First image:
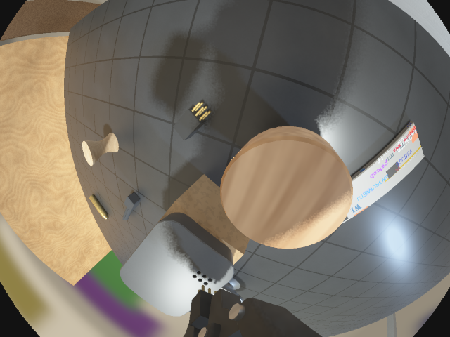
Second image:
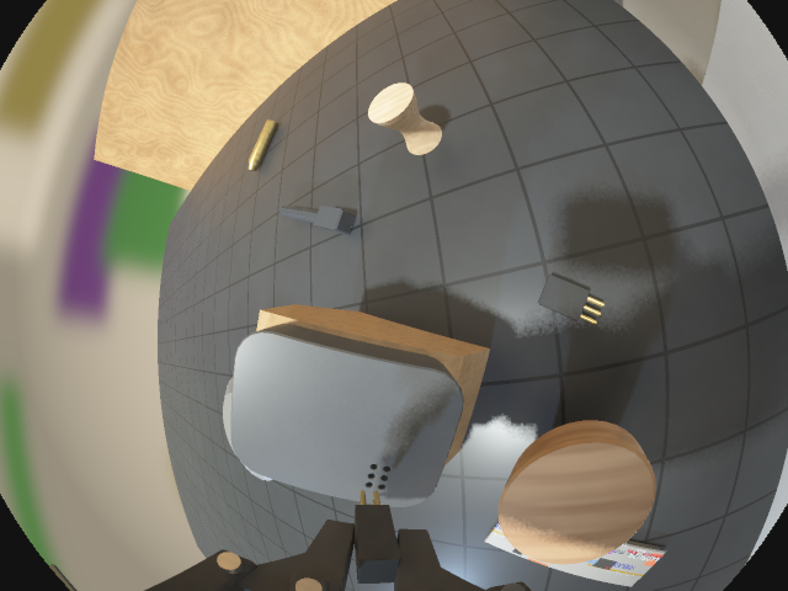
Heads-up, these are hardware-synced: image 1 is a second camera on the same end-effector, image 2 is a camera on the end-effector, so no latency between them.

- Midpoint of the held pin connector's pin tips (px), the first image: (207, 291)
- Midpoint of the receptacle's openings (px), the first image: (202, 278)
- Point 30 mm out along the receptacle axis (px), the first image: (193, 323)
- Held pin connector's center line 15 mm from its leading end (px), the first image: (208, 310)
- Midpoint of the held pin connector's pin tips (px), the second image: (368, 500)
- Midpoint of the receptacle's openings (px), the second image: (378, 477)
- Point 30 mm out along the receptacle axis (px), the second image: (375, 562)
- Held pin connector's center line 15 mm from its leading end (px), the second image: (373, 542)
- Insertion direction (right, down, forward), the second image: [-0.04, 0.03, 1.00]
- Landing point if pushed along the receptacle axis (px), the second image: (369, 488)
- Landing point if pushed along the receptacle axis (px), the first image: (208, 284)

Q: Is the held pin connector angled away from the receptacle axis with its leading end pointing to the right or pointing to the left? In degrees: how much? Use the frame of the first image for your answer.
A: 4° left

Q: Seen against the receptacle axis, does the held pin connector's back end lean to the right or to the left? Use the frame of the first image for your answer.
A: Right

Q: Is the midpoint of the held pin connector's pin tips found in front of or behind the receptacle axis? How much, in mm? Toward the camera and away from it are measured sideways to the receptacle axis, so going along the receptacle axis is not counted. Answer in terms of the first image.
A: 3.9 mm behind

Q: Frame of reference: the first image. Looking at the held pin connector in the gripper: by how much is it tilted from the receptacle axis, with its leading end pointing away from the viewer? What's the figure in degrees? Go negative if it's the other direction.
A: 6

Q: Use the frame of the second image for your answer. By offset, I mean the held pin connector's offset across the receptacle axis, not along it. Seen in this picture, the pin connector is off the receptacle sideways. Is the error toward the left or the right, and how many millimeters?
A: Toward the left, 2.2 mm
